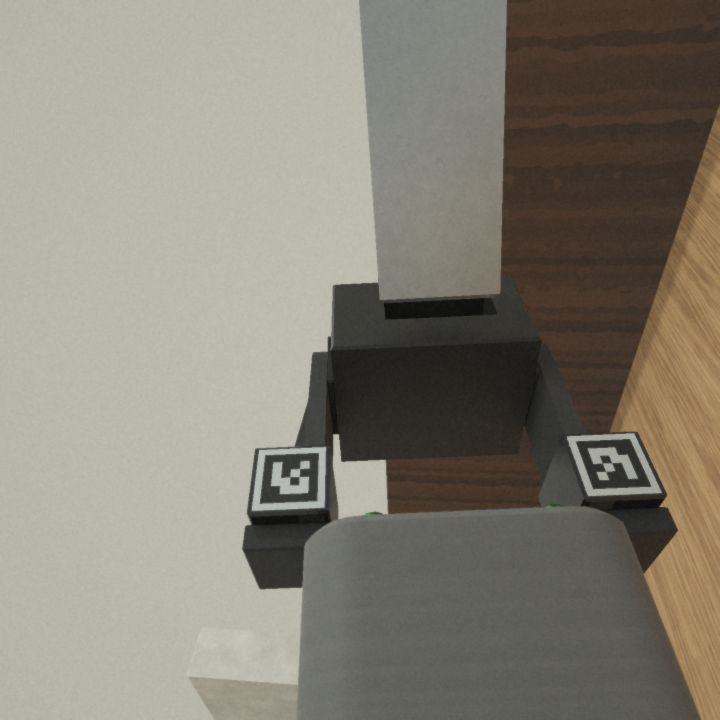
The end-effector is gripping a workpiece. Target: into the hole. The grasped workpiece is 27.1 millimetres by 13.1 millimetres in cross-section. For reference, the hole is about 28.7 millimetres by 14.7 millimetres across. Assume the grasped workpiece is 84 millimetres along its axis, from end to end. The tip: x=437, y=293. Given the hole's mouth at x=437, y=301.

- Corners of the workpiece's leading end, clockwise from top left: x=387, y=289, x=487, y=284, x=493, y=297, x=385, y=303
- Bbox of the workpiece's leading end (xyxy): [385, 284, 493, 303]
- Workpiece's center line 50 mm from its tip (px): x=432, y=55
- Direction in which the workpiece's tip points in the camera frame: [0.08, 0.91, 0.40]
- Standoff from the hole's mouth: 9.8 mm
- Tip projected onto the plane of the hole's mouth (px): x=436, y=326
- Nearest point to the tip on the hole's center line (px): x=439, y=269
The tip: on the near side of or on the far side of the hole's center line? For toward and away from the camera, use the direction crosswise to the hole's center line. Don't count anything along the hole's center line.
Near side
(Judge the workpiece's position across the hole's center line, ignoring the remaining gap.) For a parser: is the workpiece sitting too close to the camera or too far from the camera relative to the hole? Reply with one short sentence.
It is too close to the camera.
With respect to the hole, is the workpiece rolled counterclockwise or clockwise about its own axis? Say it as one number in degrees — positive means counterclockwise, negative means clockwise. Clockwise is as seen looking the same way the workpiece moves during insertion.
-5
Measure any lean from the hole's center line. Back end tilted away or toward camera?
away
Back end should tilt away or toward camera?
toward
